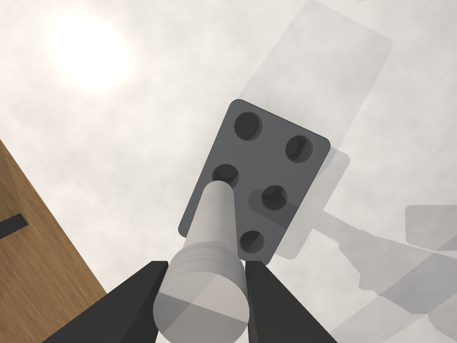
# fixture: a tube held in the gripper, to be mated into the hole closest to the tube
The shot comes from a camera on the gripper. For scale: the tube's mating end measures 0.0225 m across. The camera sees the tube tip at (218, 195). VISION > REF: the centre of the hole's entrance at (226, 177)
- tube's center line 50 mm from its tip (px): (213, 228)
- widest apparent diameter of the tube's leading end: 28 px
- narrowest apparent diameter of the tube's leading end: 26 px
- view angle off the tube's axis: 20 degrees
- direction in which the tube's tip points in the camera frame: [0.00, -0.21, 0.98]
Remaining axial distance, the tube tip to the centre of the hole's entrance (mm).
Hard to tell when looking along the axis: probably 38 to 59 mm. A side view would settle it.
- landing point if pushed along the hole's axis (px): (220, 179)
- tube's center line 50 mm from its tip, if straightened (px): (213, 228)
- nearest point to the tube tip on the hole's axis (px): (225, 192)
